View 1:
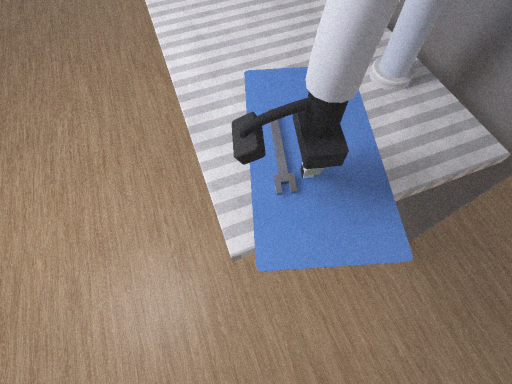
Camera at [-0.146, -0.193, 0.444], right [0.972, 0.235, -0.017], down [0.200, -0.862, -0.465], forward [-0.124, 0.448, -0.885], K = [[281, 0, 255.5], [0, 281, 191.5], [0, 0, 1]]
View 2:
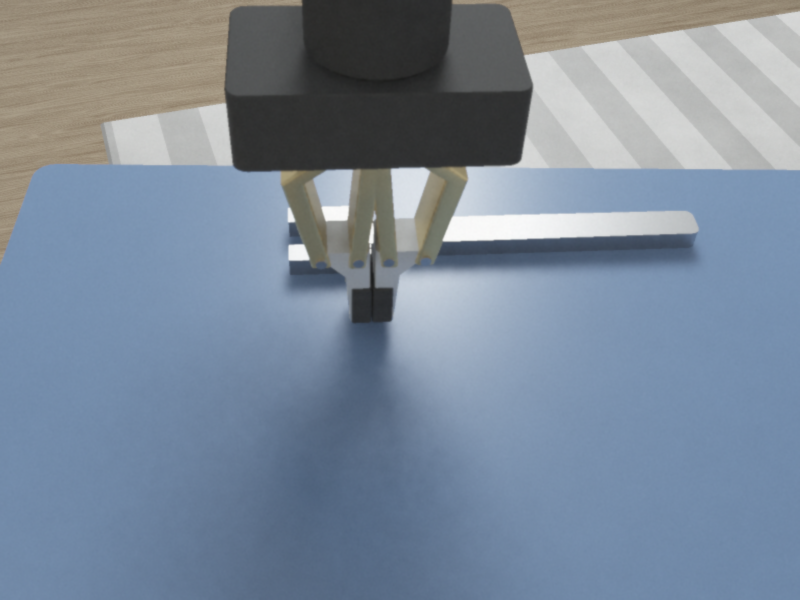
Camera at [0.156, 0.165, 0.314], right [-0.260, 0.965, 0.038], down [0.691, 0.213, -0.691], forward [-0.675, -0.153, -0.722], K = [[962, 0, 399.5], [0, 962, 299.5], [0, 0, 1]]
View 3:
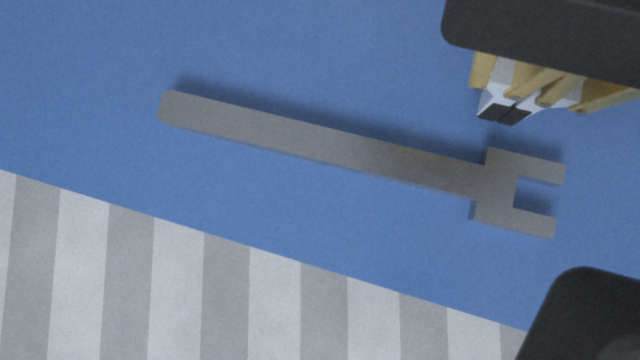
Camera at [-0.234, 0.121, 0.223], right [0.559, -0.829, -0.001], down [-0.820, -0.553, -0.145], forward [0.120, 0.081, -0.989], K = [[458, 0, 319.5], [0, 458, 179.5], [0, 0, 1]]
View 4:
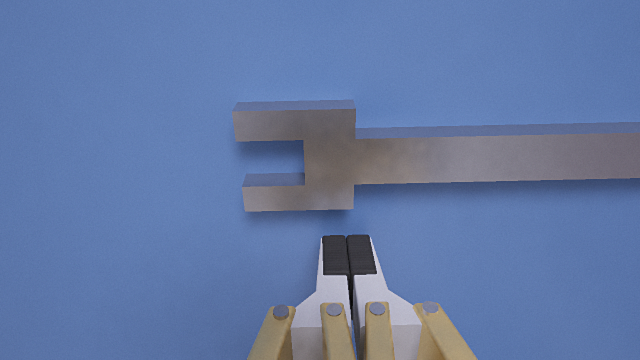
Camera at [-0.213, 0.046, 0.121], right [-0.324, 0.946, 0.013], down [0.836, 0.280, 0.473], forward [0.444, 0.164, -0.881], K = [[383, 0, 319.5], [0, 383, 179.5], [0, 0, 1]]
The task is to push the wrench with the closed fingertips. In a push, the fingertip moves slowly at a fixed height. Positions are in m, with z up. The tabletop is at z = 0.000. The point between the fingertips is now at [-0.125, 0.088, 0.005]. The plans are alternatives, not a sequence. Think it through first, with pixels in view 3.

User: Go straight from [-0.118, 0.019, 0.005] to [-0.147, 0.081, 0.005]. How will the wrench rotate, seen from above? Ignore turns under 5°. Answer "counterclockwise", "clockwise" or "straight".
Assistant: Center of mass: [374, 158]
Path: [629, 164] to [488, 143]
Looking along the push, its line passes 0.016 m right of the center of mass.
The fingertip meets that side 85° from head-on, so it slides along it, and the force ends up near the center of mass.
Answer: straight

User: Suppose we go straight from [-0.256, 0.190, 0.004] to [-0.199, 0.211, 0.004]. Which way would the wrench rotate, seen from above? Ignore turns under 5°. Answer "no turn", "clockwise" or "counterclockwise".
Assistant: Center of mass: [374, 158]
Path: [174, 203] to [209, 85]
Looking along the push, its line passes 0.088 m left of the center of mass.
Pushing on the left turns it clockwise.
Answer: clockwise

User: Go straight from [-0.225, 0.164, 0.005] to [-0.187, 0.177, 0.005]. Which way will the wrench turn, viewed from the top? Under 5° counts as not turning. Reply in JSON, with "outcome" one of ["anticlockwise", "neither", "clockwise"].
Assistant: Center of mass: [374, 158]
Path: [256, 181] to [279, 102]
Looking along the push, its line passes 0.052 m left of the center of mass.
Pushing on the left turns it clockwise.
Answer: {"outcome": "clockwise"}
